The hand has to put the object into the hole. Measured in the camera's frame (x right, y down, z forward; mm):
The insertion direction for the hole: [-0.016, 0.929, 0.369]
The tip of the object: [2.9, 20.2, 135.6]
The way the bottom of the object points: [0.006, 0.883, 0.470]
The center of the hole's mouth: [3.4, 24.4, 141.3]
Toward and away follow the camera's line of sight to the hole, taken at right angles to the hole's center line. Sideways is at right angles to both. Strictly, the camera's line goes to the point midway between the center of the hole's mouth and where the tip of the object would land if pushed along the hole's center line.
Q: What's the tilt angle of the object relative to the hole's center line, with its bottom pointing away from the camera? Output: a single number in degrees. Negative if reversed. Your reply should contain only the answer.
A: +6
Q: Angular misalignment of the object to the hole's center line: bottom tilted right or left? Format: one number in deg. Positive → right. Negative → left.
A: +1
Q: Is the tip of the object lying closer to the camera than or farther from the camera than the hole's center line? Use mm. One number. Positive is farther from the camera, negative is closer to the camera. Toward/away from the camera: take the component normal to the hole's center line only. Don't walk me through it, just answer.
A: -3.8
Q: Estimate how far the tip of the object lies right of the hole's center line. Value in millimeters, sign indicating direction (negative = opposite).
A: -0.5
